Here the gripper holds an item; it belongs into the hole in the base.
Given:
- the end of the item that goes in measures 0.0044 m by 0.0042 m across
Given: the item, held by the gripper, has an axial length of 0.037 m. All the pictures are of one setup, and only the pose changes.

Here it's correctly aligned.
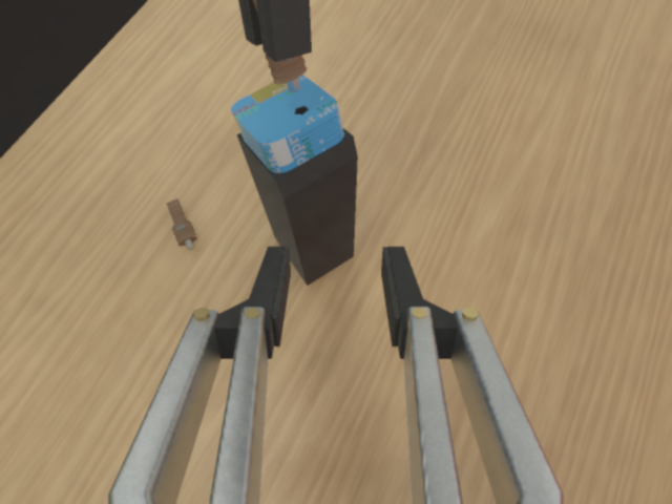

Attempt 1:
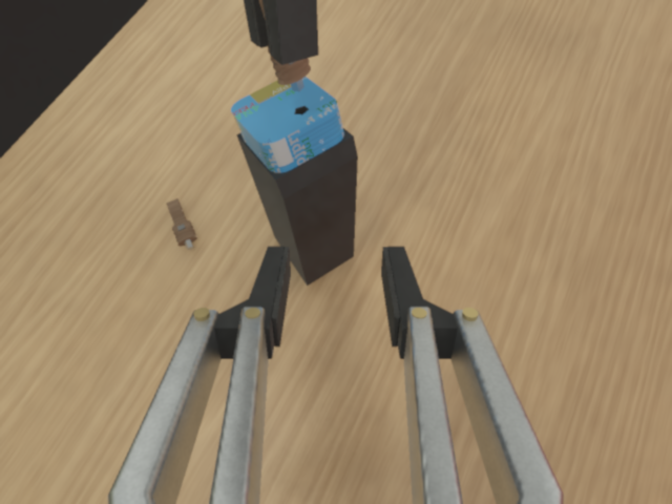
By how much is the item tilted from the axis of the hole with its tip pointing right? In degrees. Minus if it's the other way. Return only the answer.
-1
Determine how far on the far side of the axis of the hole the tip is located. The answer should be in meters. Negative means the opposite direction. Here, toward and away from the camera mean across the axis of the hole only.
0.0009
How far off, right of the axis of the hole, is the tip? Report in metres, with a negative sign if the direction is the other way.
0.0012
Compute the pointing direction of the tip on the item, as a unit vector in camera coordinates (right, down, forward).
[0.16, 0.50, 0.85]
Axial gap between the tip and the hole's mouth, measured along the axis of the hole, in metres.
0.0082 m

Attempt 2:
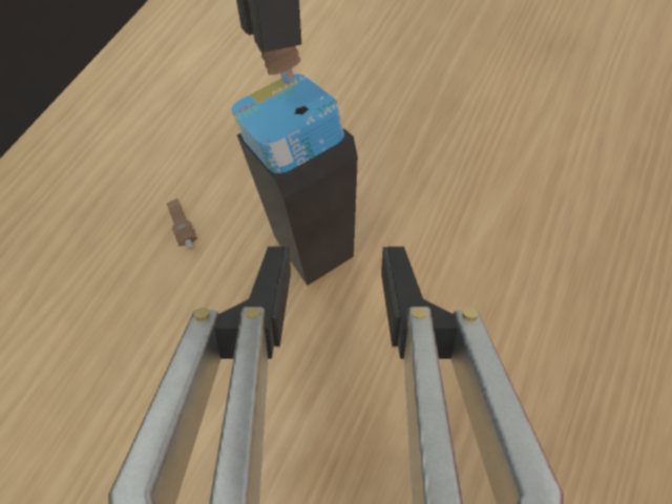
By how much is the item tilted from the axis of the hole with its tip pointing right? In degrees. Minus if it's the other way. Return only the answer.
1
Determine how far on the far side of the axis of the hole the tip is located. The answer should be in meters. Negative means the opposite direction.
0.0031
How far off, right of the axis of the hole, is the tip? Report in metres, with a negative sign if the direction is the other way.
-0.0010
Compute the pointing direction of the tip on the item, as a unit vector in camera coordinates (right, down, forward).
[0.23, 0.62, 0.75]
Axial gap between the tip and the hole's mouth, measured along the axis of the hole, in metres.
0.0105 m

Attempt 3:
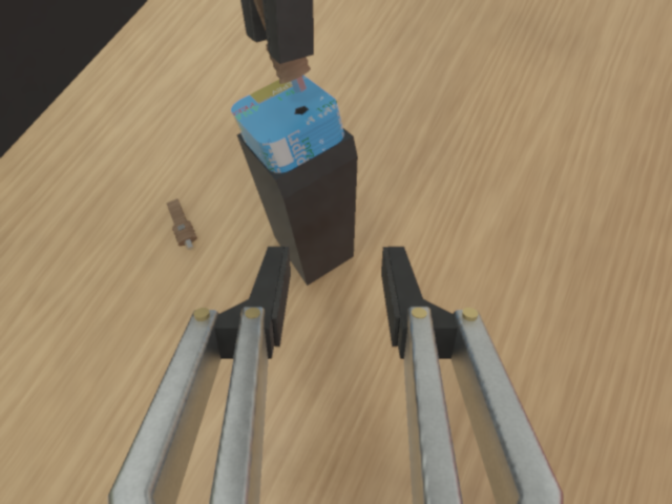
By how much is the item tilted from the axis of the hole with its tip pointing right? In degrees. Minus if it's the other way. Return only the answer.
4
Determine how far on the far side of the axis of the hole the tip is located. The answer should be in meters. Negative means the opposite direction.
0.0047
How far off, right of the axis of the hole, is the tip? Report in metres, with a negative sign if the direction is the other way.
0.0019
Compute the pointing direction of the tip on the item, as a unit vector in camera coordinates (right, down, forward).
[0.31, 0.73, 0.62]
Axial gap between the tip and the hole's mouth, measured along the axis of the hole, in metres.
0.0049 m

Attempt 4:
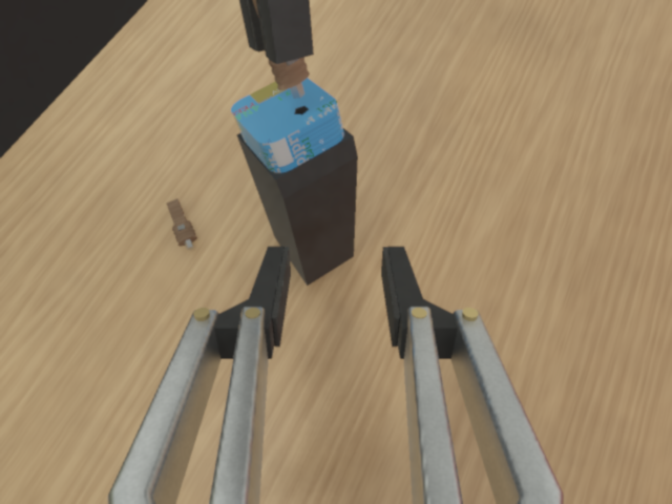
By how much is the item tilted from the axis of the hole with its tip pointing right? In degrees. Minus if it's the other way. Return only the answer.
2
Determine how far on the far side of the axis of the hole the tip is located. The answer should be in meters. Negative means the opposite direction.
-0.0024
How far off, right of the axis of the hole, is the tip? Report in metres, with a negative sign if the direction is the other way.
0.0007
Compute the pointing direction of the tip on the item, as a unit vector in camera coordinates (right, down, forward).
[0.25, 0.66, 0.71]
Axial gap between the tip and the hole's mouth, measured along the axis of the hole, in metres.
0.0073 m

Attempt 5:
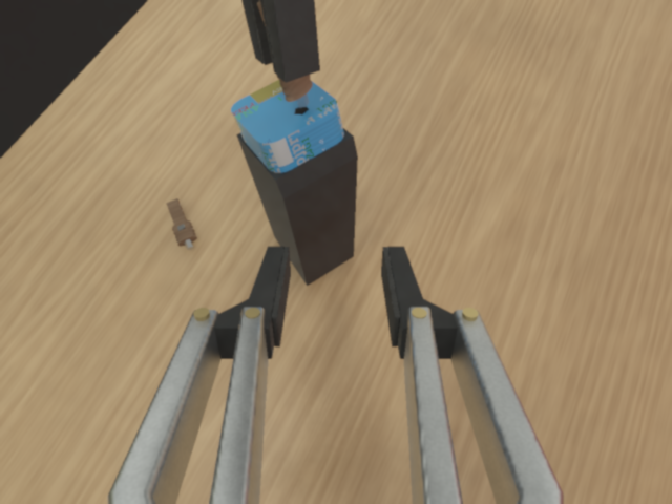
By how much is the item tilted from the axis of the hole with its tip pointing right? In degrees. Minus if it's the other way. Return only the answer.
1
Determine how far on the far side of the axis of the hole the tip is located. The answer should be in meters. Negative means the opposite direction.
0.0004
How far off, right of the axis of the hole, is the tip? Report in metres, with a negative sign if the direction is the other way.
0.0014
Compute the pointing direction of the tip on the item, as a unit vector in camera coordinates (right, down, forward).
[0.22, 0.59, 0.77]
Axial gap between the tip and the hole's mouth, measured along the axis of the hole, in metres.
0.0018 m

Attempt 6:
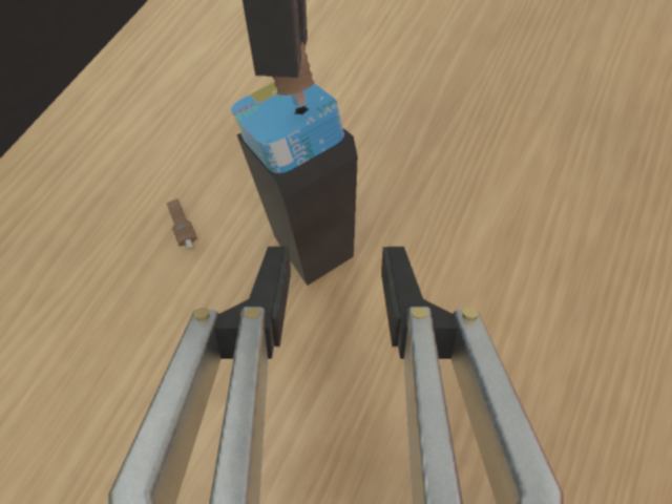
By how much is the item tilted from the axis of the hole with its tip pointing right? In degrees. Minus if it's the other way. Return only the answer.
-1
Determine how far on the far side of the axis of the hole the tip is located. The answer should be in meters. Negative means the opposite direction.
-0.0096
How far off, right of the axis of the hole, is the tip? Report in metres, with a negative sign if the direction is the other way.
0.0004
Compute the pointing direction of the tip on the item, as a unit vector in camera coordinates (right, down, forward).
[0.20, 0.65, 0.73]
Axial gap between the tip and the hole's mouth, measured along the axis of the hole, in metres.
0.0087 m

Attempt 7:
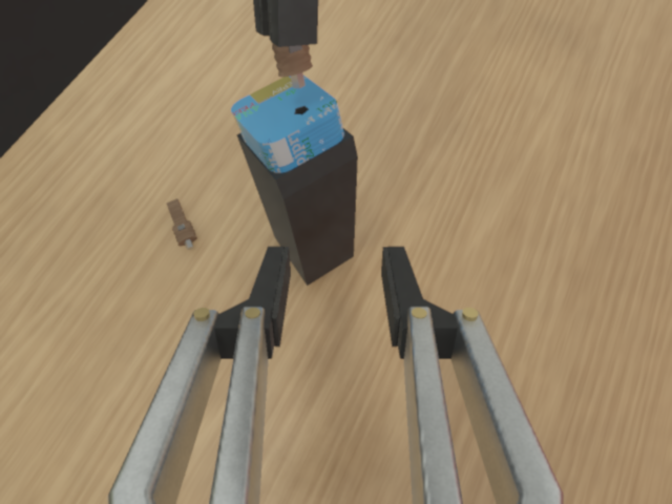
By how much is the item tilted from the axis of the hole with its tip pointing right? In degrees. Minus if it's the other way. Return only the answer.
-5
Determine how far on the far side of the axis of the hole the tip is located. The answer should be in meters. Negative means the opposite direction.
-0.0004
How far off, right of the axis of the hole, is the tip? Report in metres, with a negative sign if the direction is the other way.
0.0017
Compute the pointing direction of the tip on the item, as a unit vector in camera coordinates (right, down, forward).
[0.15, 0.73, 0.67]
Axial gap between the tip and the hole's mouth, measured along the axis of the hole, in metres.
0.0094 m
